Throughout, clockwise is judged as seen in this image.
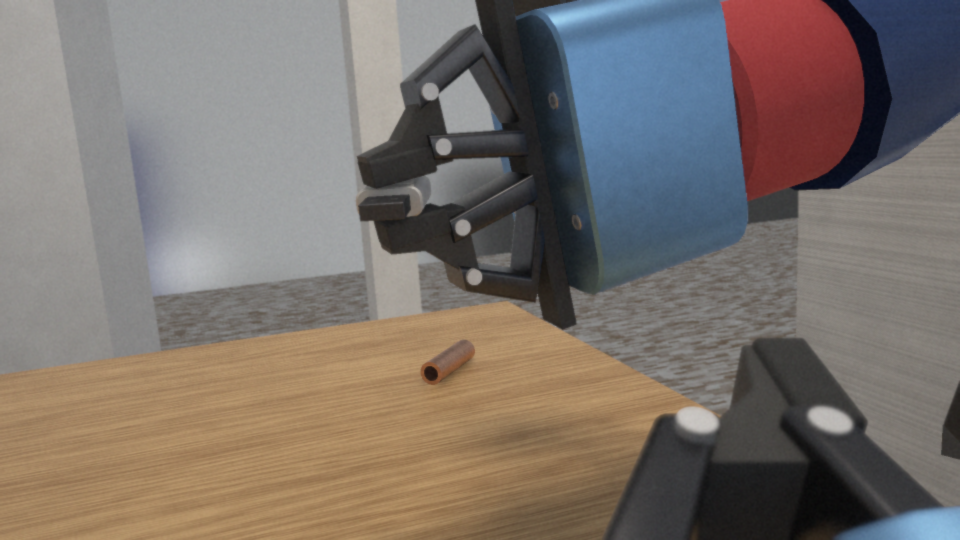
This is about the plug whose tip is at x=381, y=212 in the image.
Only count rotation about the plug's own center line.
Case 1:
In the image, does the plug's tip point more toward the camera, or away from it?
Toward

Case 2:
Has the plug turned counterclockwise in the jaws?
No

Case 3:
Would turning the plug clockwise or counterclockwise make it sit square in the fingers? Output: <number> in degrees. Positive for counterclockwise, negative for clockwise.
9
